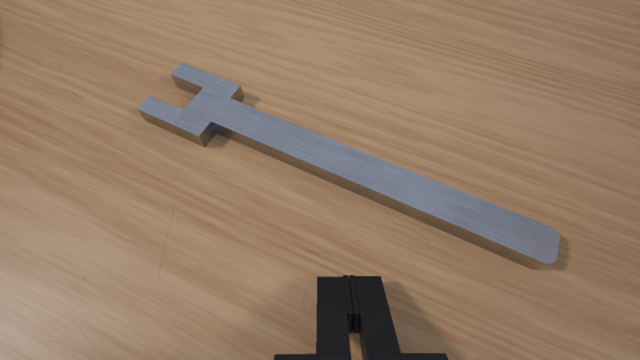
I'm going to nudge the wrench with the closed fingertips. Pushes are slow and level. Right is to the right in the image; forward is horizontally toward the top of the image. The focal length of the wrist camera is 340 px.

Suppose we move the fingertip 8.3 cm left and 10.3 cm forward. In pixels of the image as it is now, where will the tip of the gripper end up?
(182, 83)

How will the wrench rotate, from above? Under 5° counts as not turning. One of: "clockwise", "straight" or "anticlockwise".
clockwise
